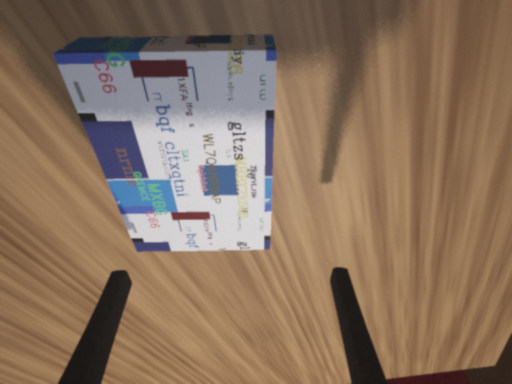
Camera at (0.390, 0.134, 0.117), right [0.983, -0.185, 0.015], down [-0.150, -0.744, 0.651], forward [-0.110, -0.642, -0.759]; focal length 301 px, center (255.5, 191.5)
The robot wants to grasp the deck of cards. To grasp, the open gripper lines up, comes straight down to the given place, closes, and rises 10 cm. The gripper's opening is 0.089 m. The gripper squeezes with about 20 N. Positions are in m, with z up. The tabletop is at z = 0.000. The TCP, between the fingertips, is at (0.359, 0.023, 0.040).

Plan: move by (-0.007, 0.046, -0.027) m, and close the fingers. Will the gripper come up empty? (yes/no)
no

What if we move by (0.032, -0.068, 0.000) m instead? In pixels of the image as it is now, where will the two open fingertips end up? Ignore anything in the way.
(236, 336) and (390, 334)

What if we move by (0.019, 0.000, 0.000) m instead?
(171, 271) and (375, 268)
